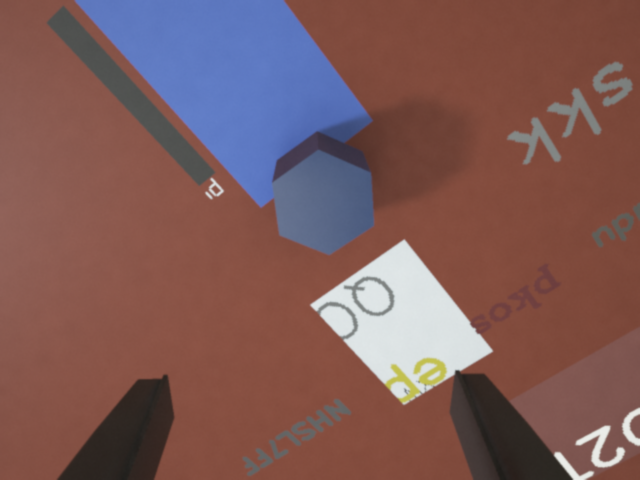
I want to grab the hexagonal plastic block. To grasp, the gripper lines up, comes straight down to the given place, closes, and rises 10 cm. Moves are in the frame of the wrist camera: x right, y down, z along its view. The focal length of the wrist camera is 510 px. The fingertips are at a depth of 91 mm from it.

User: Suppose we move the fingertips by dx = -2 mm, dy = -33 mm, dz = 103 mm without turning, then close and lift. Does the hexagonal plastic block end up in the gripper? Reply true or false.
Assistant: true
